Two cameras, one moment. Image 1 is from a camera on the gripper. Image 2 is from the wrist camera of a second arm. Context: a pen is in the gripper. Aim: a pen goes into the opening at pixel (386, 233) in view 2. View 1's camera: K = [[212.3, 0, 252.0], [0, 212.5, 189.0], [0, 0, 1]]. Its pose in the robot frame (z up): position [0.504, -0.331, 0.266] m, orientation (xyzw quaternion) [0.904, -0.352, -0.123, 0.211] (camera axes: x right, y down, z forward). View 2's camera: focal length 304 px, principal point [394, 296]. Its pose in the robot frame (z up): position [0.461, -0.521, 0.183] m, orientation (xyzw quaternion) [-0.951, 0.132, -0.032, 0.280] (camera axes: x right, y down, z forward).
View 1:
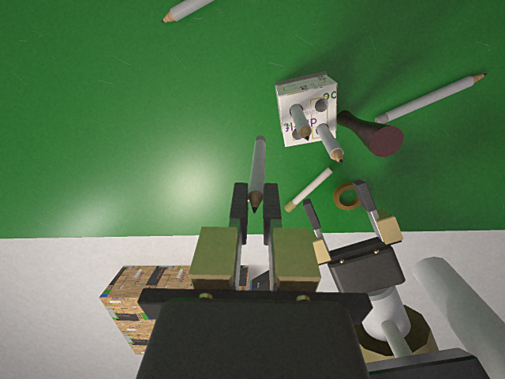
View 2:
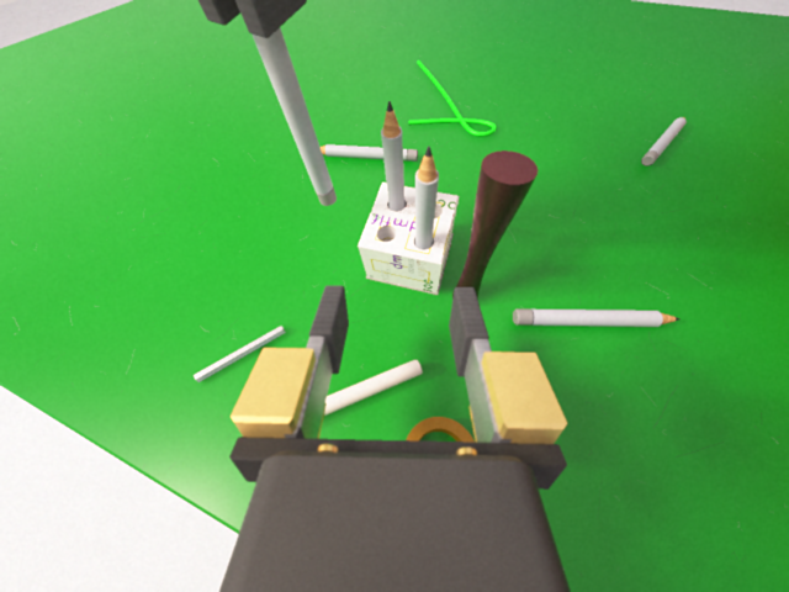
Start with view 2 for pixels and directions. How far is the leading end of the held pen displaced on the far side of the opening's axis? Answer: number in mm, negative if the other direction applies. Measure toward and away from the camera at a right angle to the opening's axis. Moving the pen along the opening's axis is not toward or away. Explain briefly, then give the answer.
View 2: leading end at [328, 200], opening at [386, 233]
View 1: leading end at [260, 140], opening at [298, 133]
Let g be the gap along the axis, d the offset away from view 2's camera, and s the offset to the right in view 2
s ≈ -29.2 mm
In view 2 it looks 24.5 mm out along the axis: 0.58 g + 0.81 d + 0.11 s = 24.5
In view 1 it looks -7.7 mm out along the axis: 0.41 g - 0.86 d - 0.29 s = -7.7
Solving: g = 12.9 mm, d = 25.0 mm
So: 25.0
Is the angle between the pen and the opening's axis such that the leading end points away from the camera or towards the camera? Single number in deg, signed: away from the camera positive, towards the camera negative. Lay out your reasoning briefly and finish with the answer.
If it were straight, the pen would be seen about 44° from end-on
It's seen about 46° from end-on
Its tail end leans 46 - 44 = 2° away from the camera, so its leading end points towards the camera
So: -2
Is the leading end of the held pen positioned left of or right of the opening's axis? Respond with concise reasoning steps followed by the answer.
Leading end at [328, 200], opening at [386, 233]
Gap along the axis ≈ 12.9 mm
Pushed straight in, it lands at [333, 214]
Its miss has a component of 46.0 px left
Scale that way ≈ 1.57 px/mm
Offset = 46.0 / 1.57 = 29.3 mm
So: Left
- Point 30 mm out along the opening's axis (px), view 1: [302, 146]
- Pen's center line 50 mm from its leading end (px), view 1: [258, 165]
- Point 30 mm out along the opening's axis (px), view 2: [381, 200]
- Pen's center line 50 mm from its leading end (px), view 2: [300, 123]
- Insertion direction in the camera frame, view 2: [0.06, 0.40, 0.91]
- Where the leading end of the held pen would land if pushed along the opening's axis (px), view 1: [260, 134]
